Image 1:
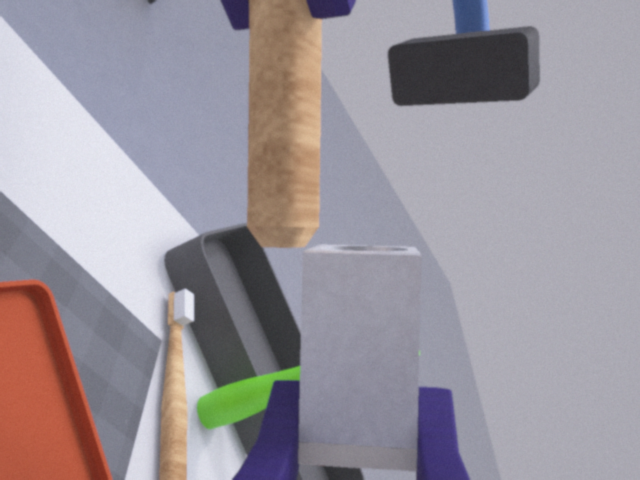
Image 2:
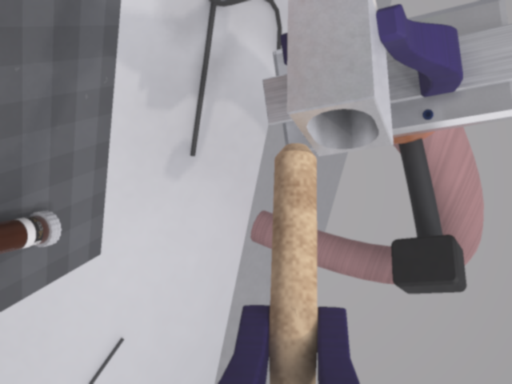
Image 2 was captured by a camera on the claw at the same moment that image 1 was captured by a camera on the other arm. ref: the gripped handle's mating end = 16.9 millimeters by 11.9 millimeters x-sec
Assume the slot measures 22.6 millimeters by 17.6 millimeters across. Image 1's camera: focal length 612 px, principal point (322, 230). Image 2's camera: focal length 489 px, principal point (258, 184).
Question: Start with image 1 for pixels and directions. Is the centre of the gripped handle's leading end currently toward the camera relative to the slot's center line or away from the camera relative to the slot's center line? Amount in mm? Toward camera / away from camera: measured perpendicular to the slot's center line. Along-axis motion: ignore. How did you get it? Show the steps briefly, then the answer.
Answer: Image 1: leading end at (283, 246), slot at (364, 248)
Image 2: leading end at (296, 151), slot at (343, 130)
Let g be the gap along the axis, d the offset away from image 1's camera, and s the offset to the right in image 1
s ≈ -16.4 mm
In image 1 it looks -0.1 mm out along the axis: 1.0 g + 0.05 d = -0.1
In image 2 it looks 5.1 mm out along the axis: 0.88 g - 0.44 d - 0.16 s = 5.1
Solving: g = 0.2 mm, d = -5.3 mm
Answer: Toward, 5.3 mm

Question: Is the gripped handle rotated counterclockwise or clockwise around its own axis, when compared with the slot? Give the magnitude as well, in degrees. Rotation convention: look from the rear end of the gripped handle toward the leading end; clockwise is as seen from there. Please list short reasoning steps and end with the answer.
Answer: Across its leading end, its midline runs from (267, 246) to (299, 247)
Matched to the slot, that would run from (265, 246) to (301, 247)
So it's rolled about 17° clockwise
Answer: Clockwise, 17°

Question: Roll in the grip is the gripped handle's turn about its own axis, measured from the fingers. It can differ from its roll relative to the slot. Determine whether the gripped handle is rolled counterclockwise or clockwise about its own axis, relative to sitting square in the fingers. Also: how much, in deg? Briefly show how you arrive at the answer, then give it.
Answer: Across its leading end, its midline runs from (267, 246) to (299, 247)
Square in the fingers, that would run from (267, 246) to (299, 247)
So it's rolled about 0°
Answer: 0°

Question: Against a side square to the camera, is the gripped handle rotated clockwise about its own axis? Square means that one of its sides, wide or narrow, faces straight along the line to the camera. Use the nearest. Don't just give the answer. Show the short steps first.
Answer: Across its leading end, its midline runs from (267, 246) to (299, 247)
Square to the camera, that would run from (265, 246) to (301, 247)
So it's rolled about 27° clockwise
Answer: Yes

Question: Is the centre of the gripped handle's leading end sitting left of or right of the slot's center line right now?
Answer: Left

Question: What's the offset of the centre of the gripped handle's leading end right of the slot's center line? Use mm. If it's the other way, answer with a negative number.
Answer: -16.4
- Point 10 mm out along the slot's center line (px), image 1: (365, 199)
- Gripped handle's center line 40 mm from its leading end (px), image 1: (286, 44)
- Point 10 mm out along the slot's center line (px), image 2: (344, 164)
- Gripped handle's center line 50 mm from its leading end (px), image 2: (293, 329)
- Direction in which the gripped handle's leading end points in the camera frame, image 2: [0.04, -0.93, 0.38]
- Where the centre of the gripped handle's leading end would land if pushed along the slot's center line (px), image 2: (296, 150)
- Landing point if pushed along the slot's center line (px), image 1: (283, 247)

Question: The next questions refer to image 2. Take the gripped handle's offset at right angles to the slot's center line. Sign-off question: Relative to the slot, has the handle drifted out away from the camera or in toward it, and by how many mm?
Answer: Out away from the camera, 11.2 mm
